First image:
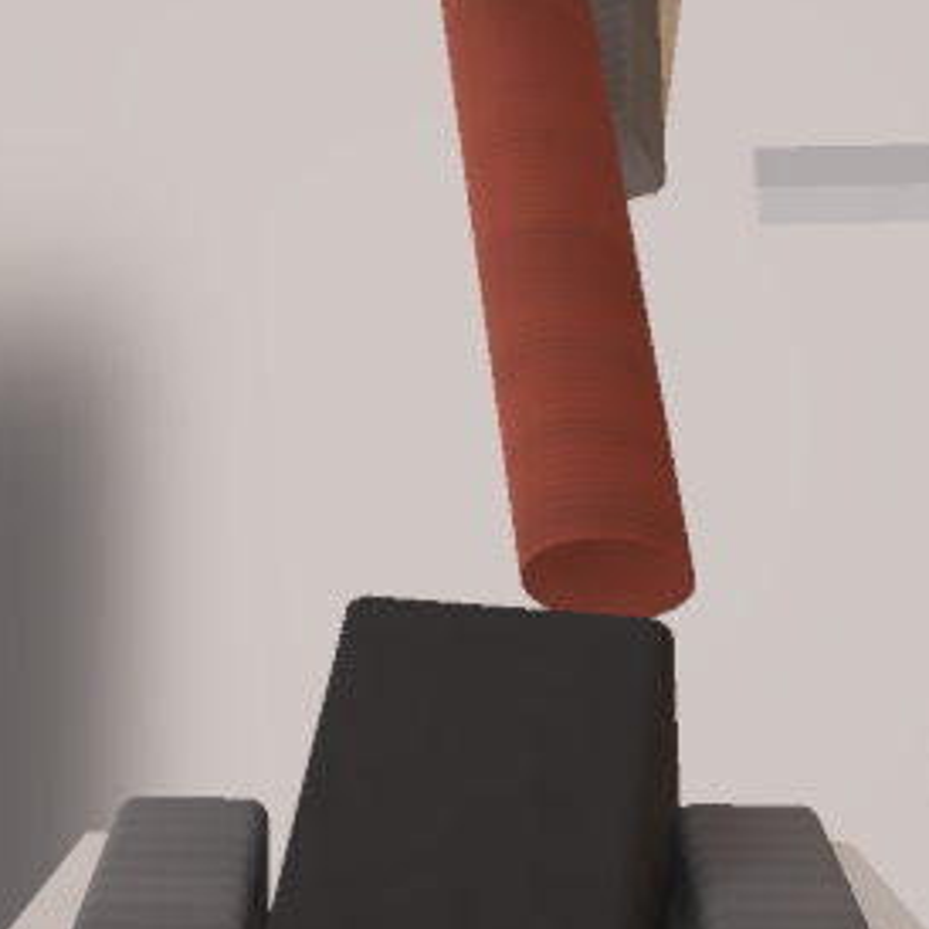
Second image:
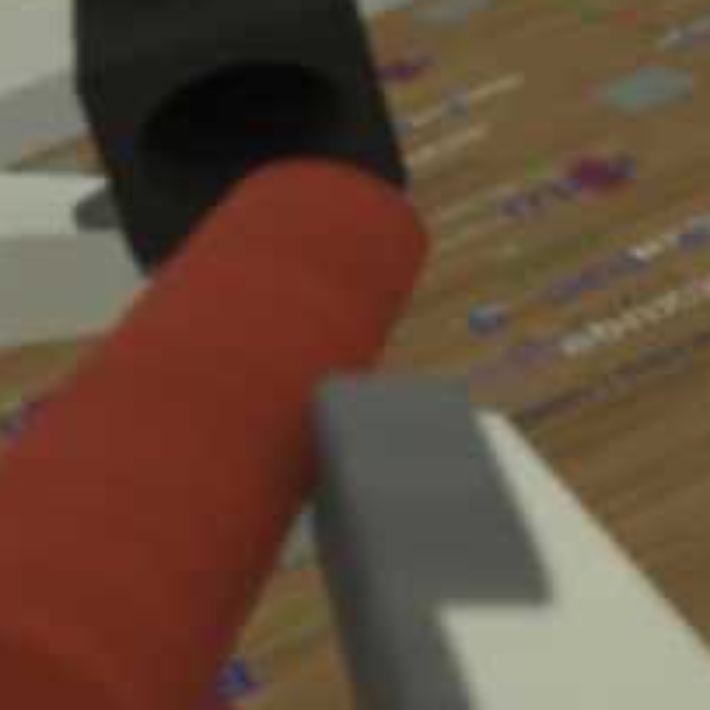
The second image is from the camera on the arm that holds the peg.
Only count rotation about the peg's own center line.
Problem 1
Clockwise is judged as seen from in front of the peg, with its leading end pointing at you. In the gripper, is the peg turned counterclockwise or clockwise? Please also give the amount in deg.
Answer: 8 deg counterclockwise
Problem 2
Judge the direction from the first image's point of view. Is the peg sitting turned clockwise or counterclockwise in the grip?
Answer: Counterclockwise
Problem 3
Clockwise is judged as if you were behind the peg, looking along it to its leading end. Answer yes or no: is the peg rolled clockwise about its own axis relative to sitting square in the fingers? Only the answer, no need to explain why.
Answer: Yes
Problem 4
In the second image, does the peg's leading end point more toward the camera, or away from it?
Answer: Away
